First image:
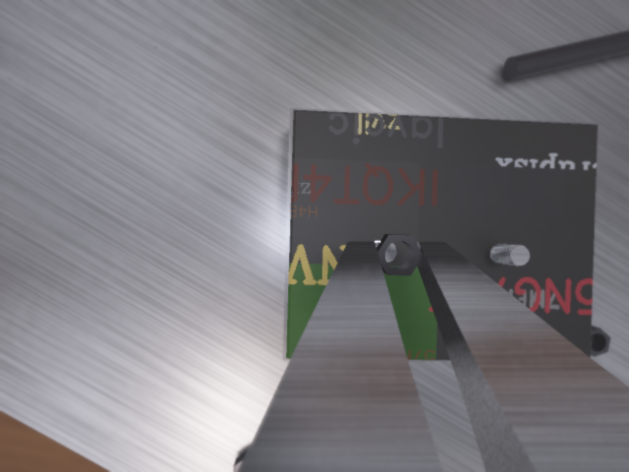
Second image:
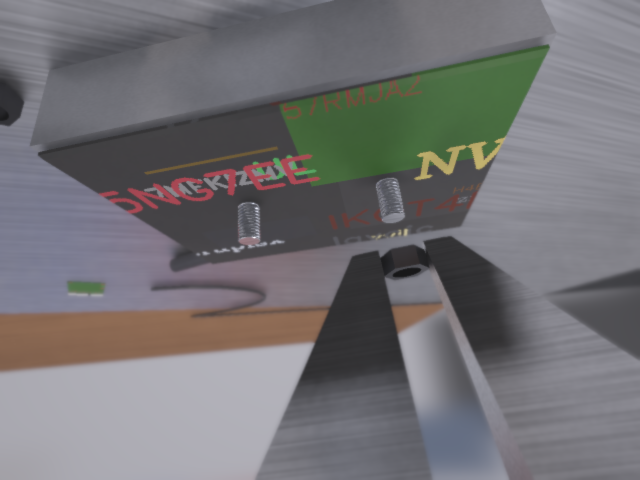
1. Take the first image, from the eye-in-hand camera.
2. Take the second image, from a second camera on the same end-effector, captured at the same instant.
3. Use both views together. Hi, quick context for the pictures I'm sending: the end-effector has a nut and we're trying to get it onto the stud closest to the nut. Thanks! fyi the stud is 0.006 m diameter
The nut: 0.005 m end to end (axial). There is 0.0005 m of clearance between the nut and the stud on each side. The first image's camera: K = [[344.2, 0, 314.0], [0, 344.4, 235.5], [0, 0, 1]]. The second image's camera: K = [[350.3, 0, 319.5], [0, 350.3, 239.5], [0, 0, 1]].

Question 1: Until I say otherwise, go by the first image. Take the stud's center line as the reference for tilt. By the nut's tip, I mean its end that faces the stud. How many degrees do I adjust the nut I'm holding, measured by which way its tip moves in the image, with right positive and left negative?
-3°

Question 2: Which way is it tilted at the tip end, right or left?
right

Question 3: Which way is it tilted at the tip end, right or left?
right
